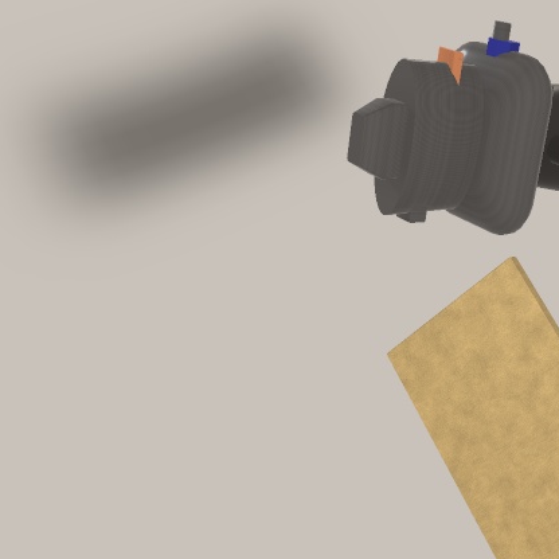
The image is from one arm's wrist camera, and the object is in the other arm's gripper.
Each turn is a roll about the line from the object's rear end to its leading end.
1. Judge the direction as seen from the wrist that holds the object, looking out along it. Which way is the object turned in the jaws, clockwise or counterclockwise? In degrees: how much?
clockwise, 1°
